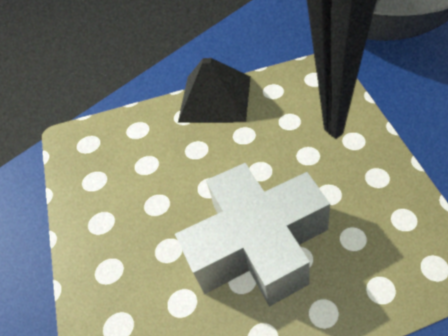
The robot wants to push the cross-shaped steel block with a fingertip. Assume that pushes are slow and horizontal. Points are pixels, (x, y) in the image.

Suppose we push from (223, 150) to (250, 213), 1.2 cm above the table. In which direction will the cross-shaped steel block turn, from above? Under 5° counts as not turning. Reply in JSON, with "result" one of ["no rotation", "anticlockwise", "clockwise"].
{"result": "no rotation"}
